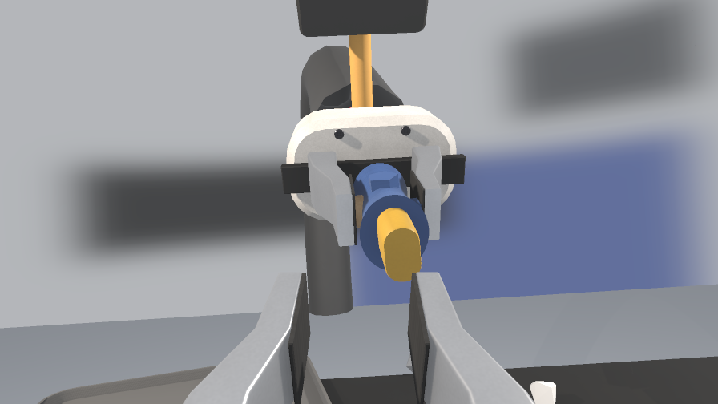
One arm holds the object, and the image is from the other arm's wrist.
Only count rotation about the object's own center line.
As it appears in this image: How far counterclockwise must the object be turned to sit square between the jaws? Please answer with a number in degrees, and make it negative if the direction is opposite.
-5
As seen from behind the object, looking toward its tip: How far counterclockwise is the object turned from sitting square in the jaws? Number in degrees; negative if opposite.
-5
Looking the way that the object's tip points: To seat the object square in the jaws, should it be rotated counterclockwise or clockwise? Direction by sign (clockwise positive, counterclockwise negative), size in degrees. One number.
-5
